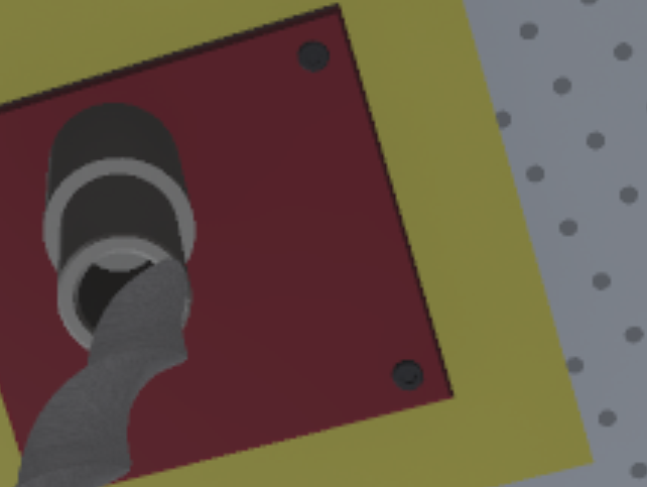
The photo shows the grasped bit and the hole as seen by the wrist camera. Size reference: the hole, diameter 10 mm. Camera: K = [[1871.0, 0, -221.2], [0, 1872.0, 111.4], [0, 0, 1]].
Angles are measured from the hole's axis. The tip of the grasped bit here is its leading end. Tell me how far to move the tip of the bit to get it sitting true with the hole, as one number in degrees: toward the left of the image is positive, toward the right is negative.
16°
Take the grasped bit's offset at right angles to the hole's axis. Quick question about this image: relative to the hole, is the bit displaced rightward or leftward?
It's displaced rightward.
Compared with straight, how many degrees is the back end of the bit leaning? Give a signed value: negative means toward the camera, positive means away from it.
+6°
